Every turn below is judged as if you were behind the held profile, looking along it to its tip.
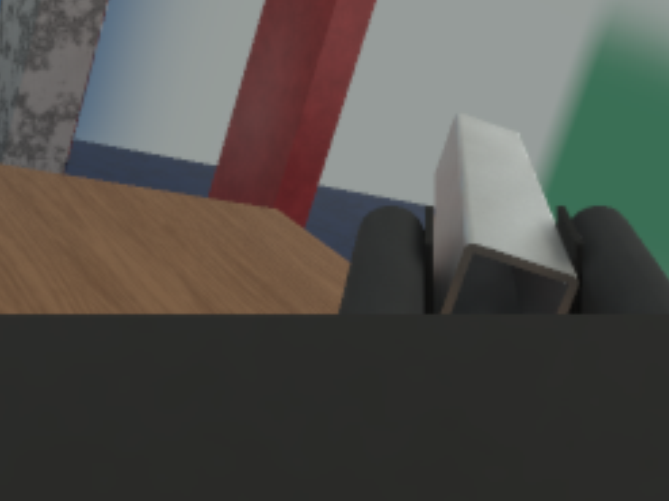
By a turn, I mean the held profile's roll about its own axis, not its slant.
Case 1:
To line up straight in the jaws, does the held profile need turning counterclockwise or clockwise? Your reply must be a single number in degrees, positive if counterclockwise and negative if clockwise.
19
